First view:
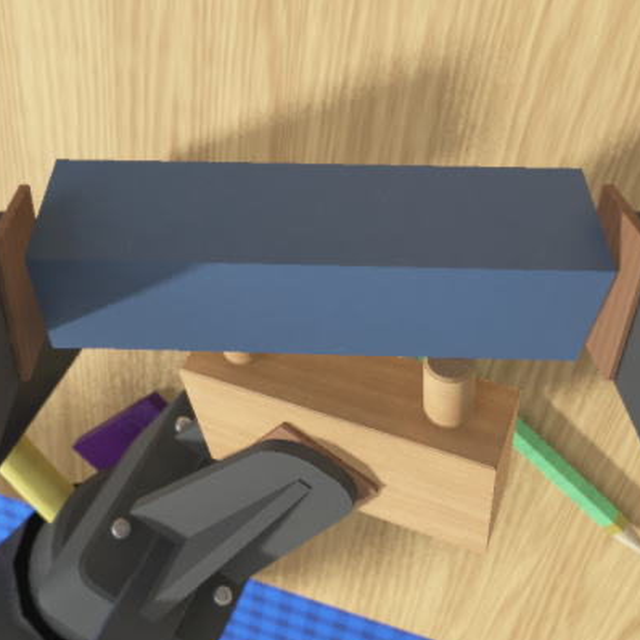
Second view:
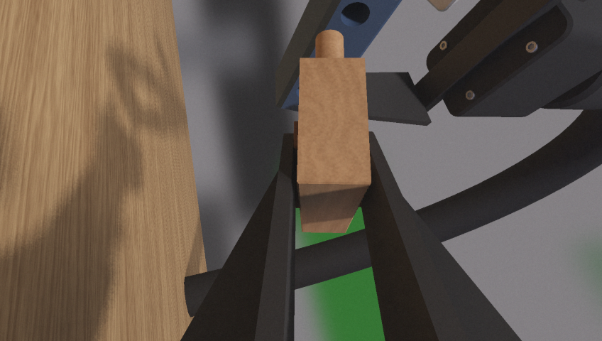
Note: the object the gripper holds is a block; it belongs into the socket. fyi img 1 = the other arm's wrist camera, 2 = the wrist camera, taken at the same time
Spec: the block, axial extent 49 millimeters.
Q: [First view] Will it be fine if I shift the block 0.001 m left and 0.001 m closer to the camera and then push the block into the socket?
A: No. Swing the block's rear end 8° left, pivoting on its leading end. Roll it 23° clockwise, as seen from its rear end. Then make that move, and push it straight in.
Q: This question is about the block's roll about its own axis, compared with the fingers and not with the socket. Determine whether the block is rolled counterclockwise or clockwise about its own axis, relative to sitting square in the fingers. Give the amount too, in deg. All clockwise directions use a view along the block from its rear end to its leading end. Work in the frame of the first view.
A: 0°
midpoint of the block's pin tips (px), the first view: (335, 328)
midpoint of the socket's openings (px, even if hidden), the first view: (333, 300)
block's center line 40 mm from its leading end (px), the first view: (351, 448)
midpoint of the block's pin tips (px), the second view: (326, 76)
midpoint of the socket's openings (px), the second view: (328, 58)
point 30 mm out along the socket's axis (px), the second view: (335, 127)
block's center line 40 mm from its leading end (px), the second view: (327, 185)
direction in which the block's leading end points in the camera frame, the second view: [0.02, -0.94, 0.35]
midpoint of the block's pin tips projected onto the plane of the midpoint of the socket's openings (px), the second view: (324, 58)
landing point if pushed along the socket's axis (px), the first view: (337, 295)
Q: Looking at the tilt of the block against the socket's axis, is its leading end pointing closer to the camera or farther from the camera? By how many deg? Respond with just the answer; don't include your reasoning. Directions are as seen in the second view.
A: closer, 7°
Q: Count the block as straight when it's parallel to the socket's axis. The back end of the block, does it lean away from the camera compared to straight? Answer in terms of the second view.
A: Yes
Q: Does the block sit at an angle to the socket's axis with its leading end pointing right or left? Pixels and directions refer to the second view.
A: right
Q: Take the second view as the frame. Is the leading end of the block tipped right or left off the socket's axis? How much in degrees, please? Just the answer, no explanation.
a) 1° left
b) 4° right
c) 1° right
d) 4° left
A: b
